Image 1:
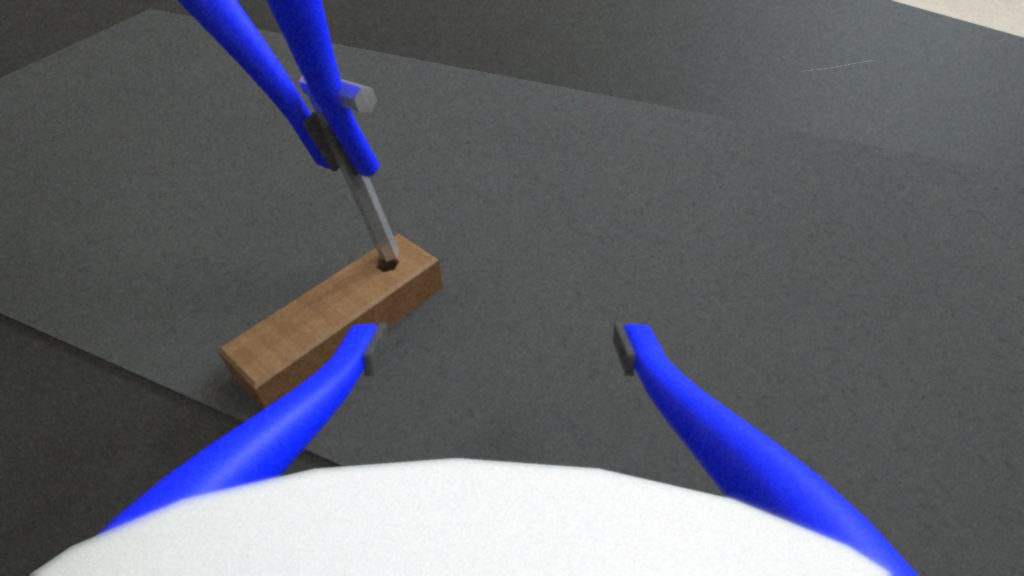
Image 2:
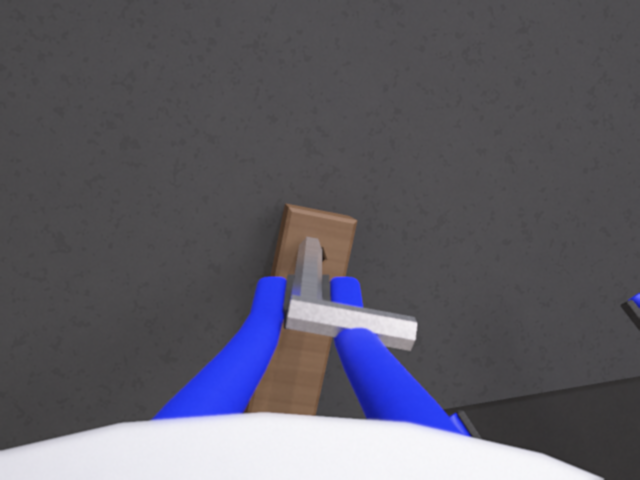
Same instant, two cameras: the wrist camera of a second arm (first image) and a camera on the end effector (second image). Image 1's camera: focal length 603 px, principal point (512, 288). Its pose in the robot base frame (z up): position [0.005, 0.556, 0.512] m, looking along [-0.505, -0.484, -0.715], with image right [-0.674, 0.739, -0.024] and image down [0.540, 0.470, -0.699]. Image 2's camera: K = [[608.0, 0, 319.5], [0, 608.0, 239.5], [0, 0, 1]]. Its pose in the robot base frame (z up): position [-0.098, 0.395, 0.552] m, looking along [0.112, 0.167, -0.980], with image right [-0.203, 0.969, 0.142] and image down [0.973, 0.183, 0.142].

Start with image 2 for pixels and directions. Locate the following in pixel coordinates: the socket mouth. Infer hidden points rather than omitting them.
(313, 257)
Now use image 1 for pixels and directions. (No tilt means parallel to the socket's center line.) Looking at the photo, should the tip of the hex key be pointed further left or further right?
It should be pointed further left.
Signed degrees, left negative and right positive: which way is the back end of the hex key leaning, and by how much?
-8°
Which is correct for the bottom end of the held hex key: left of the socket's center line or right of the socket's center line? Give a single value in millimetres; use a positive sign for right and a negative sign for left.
2
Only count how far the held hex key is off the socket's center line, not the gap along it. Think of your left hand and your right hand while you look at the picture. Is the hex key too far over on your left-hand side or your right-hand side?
It's too far over on the right-hand side.
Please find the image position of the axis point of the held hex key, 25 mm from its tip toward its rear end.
(364, 195)
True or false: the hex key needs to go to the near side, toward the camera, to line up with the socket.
True
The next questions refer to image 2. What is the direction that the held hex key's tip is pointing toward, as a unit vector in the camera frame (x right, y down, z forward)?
[0.00, -0.20, 0.98]
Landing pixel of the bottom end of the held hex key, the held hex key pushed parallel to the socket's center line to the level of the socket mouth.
(310, 246)
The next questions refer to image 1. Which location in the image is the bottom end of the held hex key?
(390, 255)
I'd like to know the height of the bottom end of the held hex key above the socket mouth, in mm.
1 mm
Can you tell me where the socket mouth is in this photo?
(386, 263)
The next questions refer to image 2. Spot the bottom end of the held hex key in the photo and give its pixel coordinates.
(310, 247)
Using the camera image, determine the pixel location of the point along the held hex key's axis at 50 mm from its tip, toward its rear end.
(307, 297)
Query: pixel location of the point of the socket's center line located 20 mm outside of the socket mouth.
(323, 270)
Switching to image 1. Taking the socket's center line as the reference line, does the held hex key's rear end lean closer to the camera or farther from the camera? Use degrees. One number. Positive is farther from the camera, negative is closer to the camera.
4
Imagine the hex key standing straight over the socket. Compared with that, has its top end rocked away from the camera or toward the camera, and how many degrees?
Away from the camera, 4 degrees.
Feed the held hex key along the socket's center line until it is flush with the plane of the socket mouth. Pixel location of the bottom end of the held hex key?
(390, 256)
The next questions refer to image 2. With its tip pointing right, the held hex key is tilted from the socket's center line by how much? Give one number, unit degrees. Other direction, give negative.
8
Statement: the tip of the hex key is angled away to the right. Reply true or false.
true
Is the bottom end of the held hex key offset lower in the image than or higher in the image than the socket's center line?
higher
